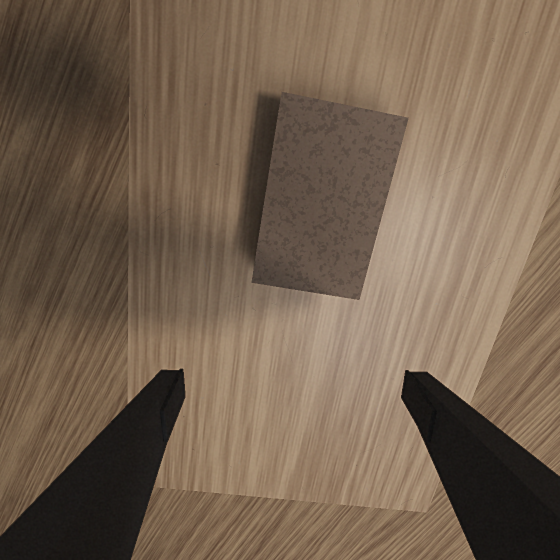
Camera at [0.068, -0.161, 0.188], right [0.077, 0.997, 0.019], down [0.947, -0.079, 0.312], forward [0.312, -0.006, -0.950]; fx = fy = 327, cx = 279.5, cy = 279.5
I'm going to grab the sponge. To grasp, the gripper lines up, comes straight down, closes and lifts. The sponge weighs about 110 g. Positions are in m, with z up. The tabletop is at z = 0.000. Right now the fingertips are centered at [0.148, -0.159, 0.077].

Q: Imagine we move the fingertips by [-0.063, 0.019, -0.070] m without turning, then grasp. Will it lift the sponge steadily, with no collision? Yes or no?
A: Yes

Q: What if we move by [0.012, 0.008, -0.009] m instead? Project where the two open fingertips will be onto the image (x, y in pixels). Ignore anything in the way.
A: [212, 391] and [411, 392]

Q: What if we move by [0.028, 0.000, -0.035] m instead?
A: [212, 387] and [376, 388]

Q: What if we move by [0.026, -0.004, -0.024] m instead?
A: [199, 398] and [374, 399]

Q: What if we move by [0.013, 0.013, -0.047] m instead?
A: [235, 347] and [393, 348]

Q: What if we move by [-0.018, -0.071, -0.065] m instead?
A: [84, 295] and [238, 297]

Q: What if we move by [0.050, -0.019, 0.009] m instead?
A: [154, 501] and [361, 501]

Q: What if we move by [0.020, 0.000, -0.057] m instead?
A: [215, 351] and [364, 352]

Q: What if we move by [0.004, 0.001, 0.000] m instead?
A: [188, 390] and [404, 391]
